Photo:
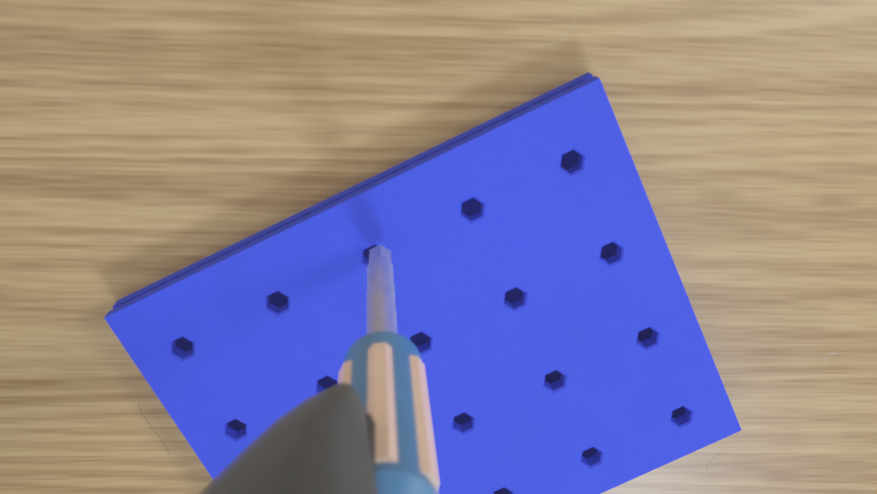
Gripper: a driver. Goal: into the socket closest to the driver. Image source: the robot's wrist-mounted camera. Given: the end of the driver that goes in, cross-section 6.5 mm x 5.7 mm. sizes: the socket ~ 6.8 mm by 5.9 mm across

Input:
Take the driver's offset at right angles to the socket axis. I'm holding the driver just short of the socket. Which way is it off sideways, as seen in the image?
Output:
Right.
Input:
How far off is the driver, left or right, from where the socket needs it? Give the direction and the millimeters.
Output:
1.6 mm right
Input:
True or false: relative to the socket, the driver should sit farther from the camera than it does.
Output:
True
